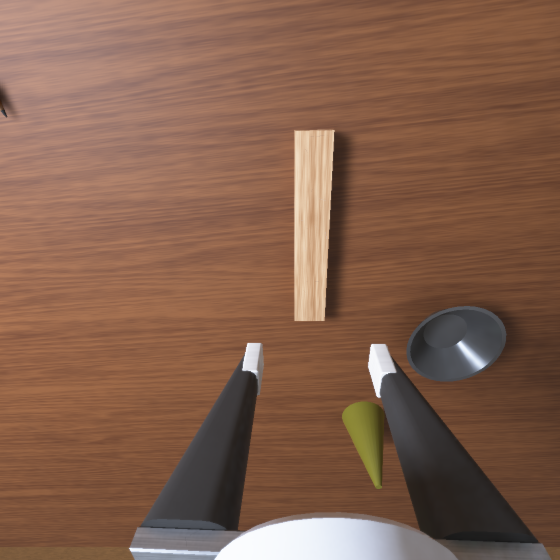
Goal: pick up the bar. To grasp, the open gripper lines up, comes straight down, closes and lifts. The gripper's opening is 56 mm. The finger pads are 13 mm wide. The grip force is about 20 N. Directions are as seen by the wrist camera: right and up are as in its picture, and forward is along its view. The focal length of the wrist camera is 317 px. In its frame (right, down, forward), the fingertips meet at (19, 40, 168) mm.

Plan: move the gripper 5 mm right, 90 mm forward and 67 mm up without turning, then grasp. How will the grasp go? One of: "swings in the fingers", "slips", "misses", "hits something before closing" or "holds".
misses

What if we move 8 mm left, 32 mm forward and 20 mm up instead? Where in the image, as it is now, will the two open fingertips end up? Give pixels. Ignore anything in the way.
(253, 310) and (342, 310)

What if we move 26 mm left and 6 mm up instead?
(214, 344) and (319, 345)

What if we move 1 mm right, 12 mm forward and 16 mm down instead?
(265, 378) and (365, 379)

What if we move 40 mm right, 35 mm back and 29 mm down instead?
(353, 443) and (489, 446)

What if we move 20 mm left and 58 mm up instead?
(225, 246) and (330, 245)

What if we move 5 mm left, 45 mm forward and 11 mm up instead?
(259, 323) and (343, 323)

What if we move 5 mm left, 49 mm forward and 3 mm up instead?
(260, 332) and (342, 333)

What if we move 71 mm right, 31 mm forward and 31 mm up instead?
(378, 294) and (469, 294)
